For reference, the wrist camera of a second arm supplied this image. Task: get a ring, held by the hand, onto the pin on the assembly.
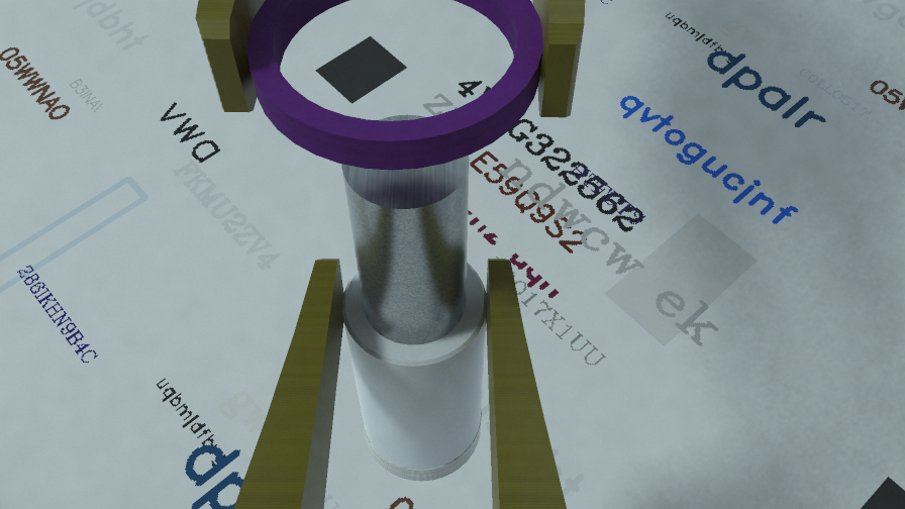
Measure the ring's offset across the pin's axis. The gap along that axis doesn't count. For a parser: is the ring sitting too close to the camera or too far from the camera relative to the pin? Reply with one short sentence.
It is too close to the camera.
